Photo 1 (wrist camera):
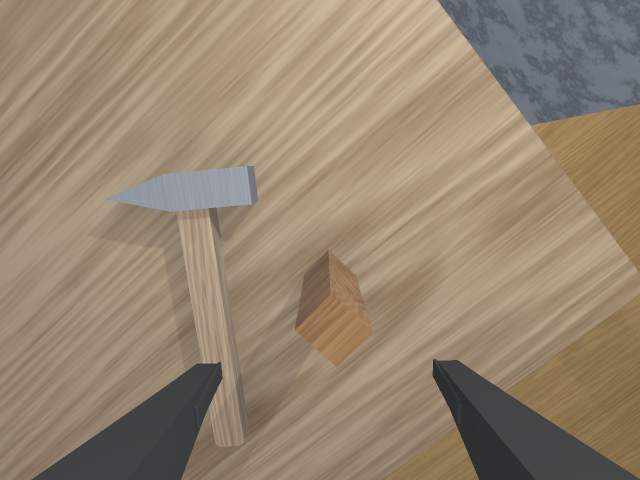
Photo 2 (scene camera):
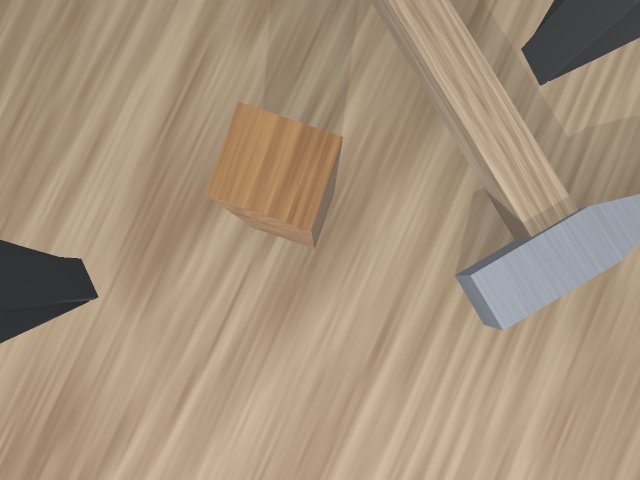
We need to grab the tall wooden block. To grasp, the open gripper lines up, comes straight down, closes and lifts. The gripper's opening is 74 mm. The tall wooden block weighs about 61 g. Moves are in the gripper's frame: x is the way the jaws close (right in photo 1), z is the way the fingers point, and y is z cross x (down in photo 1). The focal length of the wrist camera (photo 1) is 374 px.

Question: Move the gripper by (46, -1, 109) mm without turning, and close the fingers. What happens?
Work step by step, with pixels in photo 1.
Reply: Open fingertips: (339, 276) and (455, 274)
Their height above the table: 73 mm
Way in: a finger hits the tall wooden block at (338, 301).
Answer: A finger hits the tall wooden block on the way in.

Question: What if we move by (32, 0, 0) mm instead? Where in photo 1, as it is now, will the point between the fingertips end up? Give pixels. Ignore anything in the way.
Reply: (418, 367)

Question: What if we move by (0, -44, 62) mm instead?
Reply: (324, 220)
